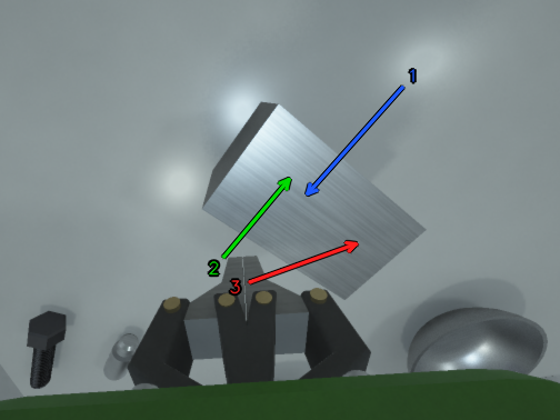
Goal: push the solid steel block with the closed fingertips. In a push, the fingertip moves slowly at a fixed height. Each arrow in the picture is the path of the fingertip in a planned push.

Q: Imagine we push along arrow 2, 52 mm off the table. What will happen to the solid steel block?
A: It slides, and turns clockwise by about 40° (seen from above).
